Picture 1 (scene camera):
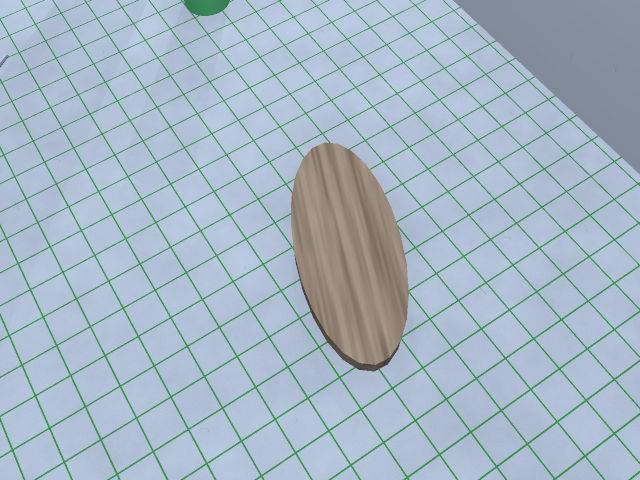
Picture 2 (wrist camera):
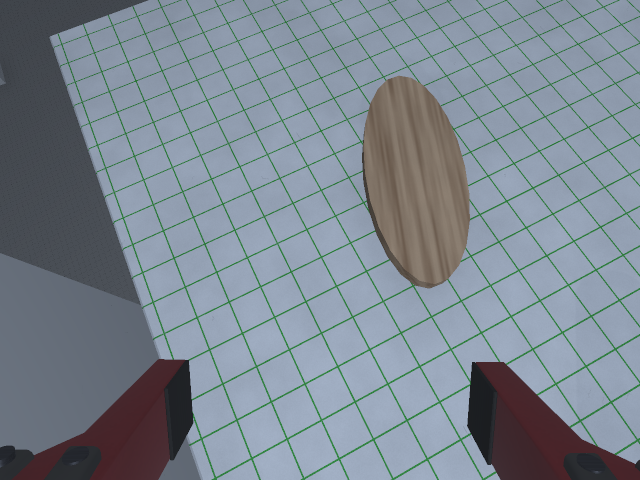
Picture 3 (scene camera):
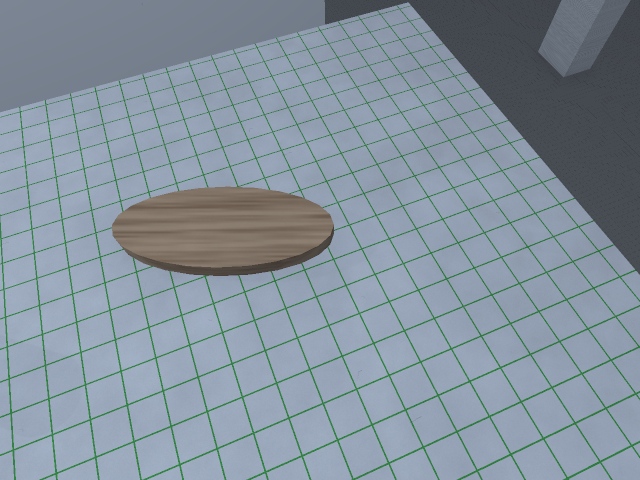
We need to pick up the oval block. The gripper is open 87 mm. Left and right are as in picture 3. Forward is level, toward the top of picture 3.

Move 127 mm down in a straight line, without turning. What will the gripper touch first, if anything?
Nothing
